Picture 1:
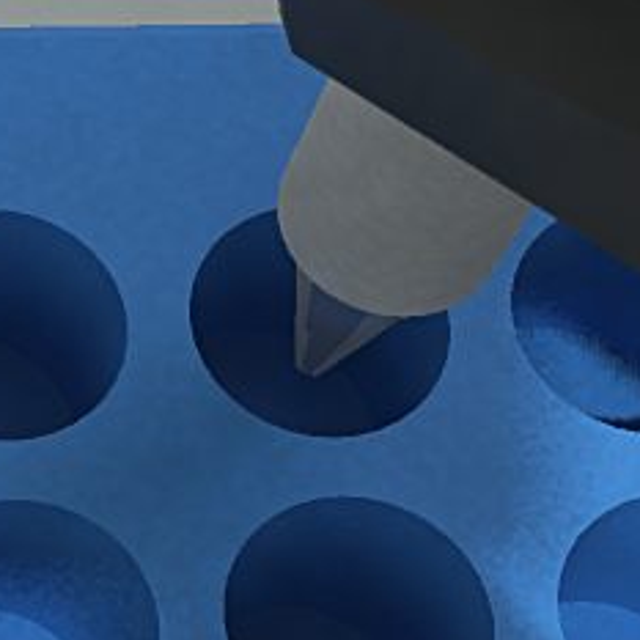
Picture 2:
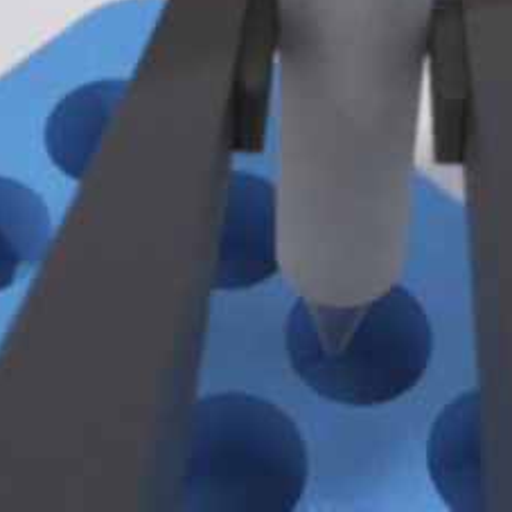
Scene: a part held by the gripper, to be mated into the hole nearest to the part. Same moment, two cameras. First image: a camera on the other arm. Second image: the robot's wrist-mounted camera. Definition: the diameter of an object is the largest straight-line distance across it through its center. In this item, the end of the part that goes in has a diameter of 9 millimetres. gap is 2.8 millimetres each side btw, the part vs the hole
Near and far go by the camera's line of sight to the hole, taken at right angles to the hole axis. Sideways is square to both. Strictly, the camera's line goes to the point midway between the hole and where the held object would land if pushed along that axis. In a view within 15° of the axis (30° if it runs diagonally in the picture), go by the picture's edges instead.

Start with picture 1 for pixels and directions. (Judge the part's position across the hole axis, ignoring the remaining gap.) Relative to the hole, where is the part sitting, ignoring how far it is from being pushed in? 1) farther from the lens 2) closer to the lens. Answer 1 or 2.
2
